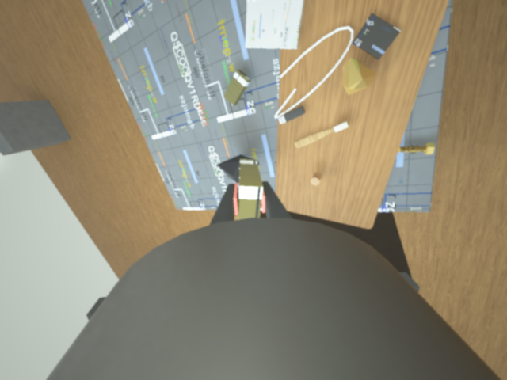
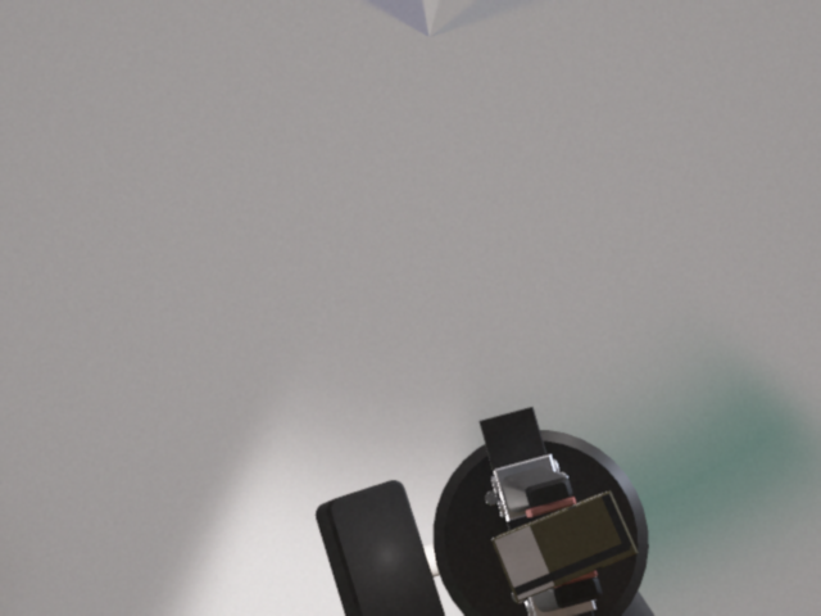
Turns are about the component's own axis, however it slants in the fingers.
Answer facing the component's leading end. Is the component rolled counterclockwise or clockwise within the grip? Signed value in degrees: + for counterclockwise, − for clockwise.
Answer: 7

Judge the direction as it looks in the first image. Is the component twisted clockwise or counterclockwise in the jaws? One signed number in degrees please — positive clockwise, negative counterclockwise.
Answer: 7
